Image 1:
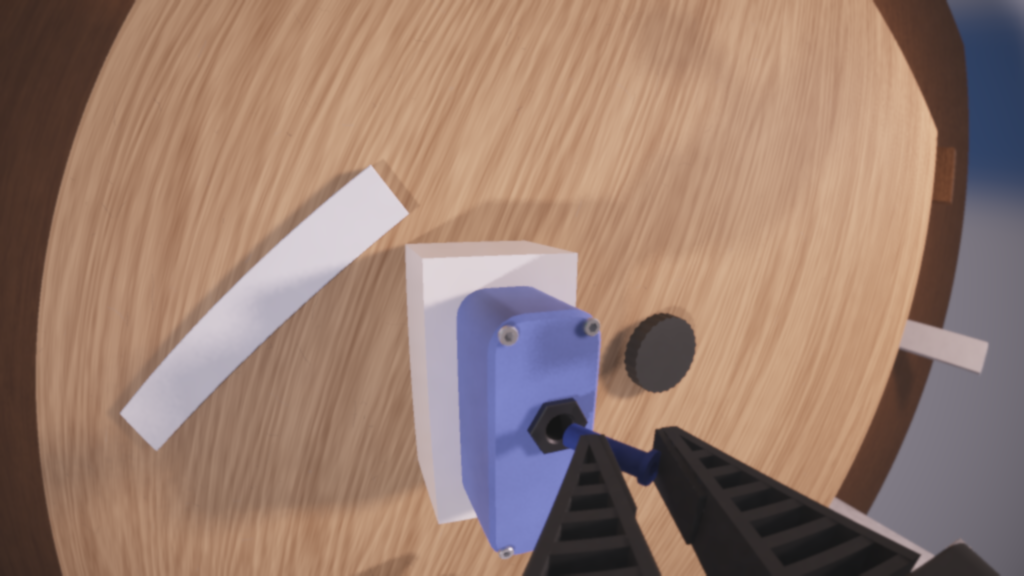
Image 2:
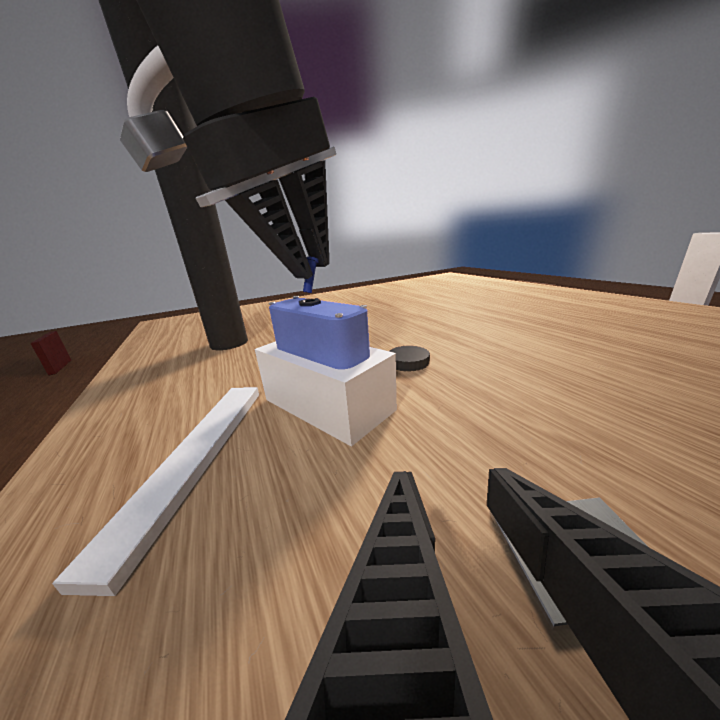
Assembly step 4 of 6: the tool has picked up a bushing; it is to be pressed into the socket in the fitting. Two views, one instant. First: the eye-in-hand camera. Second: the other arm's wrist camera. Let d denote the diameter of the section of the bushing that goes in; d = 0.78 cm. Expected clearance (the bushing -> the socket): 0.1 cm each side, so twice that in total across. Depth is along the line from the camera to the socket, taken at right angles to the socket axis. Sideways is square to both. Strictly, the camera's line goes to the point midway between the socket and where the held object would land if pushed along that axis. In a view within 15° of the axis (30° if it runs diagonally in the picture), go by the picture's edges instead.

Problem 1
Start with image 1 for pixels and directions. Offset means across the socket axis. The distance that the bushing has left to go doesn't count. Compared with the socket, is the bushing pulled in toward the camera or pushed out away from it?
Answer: Pulled in
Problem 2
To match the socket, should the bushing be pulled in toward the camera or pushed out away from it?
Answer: Pushed out
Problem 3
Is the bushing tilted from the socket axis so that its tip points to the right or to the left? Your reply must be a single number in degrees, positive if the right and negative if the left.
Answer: -18
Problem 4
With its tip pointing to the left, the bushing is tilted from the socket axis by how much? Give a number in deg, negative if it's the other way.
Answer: 18
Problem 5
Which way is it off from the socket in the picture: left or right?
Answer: Right
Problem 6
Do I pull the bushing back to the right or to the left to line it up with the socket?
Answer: left
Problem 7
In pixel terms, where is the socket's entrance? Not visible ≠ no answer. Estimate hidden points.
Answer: (560, 428)
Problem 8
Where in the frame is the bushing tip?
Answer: (570, 435)
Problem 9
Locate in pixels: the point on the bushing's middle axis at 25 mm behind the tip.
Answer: (639, 463)
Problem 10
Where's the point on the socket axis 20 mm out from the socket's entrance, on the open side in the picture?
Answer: (590, 459)
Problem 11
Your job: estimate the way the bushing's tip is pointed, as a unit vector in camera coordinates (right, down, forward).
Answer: [-0.68, -0.12, 0.72]
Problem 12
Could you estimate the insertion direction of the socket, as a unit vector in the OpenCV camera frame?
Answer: [-0.34, -0.17, 0.93]
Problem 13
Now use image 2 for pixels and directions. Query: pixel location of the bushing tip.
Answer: (307, 292)
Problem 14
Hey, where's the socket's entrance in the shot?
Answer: (309, 300)
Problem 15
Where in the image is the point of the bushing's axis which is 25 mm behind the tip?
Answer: (311, 263)
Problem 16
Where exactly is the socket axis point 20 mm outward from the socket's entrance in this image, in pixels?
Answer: (306, 277)
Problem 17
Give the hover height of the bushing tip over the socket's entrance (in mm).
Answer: 7.2 mm
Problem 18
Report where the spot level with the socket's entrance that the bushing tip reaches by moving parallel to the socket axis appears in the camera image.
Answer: (308, 300)
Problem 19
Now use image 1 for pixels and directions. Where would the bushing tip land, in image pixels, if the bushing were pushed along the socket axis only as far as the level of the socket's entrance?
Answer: (560, 424)
